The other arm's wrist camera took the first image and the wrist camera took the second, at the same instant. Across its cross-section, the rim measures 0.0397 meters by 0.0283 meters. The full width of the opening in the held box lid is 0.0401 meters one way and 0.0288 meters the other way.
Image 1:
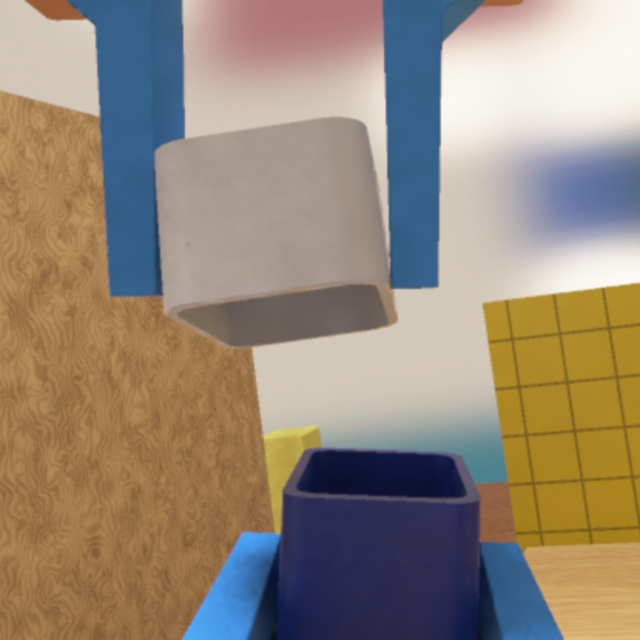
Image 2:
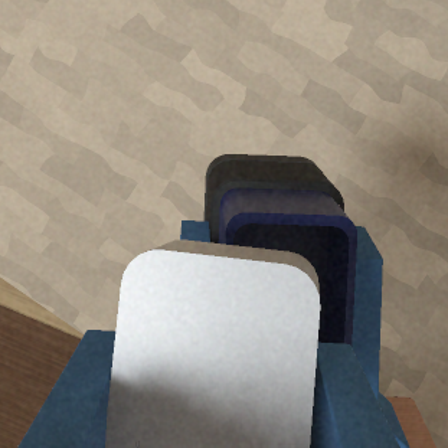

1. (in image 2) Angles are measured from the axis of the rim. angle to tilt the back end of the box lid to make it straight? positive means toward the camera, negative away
-14°

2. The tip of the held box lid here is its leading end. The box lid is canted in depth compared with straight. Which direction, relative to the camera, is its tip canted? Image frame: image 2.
Away from the camera

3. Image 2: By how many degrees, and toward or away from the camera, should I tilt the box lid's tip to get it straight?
14 degrees, toward the camera.

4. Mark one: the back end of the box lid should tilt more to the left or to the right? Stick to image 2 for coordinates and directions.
right

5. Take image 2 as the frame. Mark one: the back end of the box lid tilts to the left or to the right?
left

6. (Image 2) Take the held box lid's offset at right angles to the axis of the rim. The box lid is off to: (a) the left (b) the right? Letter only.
a

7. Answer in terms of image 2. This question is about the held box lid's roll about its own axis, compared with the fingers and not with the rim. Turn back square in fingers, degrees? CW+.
-3°

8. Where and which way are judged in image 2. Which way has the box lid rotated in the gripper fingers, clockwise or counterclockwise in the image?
Clockwise

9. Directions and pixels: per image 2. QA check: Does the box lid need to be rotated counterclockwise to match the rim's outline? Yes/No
Yes

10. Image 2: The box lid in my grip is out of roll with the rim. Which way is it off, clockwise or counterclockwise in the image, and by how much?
Clockwise, by 3°.
